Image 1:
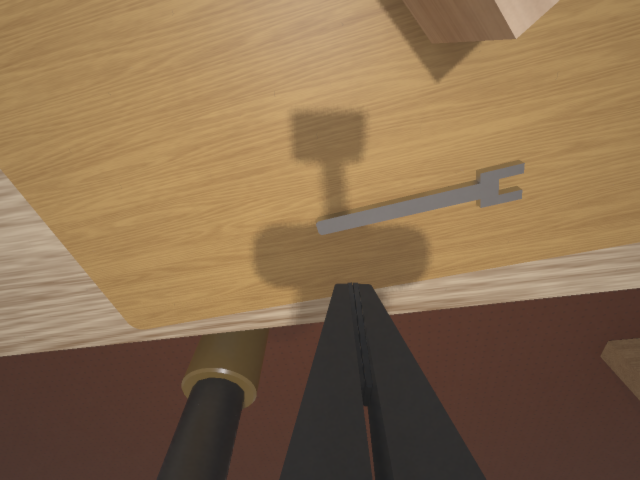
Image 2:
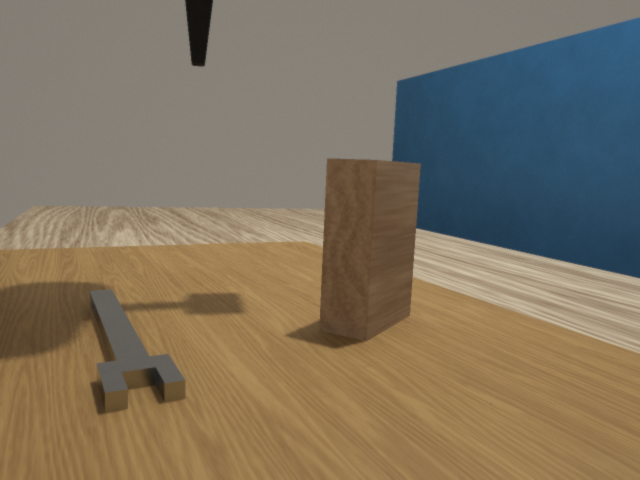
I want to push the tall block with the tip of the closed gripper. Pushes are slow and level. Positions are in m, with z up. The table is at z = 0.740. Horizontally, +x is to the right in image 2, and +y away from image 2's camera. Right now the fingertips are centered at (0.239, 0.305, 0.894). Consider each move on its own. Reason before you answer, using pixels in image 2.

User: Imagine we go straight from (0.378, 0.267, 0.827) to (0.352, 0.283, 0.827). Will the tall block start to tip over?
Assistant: Center of mass: (371, 243)
Path: (426, 184) to (377, 181)
The push is 0.087 m up, and the edge of the base is 0.015 m past the center of mass.
Tipping takes table friction over about 0.2, and most tables have more.
Answer: Yes

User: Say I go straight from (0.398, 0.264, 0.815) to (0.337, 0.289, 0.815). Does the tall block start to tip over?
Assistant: Center of mass: (371, 243)
Path: (460, 208) to (350, 201)
The push is 0.075 m up, and the edge of the base is 0.016 m past the center of mass.
Tipping takes table friction over about 0.2, and most tables have more.
Answer: Yes.
